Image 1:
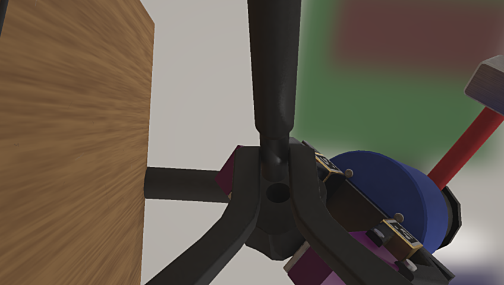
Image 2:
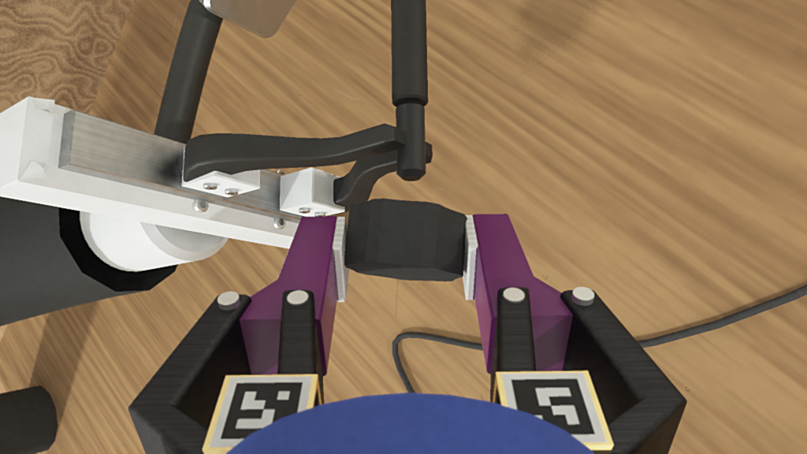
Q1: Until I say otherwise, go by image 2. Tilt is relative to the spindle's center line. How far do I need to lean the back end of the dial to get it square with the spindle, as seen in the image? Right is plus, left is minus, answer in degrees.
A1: 6°
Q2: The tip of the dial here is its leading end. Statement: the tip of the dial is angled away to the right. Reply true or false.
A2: true
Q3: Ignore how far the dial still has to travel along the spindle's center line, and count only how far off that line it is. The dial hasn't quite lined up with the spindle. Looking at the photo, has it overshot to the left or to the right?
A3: It has overshot to the left.
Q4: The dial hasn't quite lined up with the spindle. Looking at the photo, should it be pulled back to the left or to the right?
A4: It should be pulled back to the right.
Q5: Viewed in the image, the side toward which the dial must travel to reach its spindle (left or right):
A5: Right
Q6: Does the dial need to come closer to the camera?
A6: No.
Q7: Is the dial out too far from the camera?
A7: No
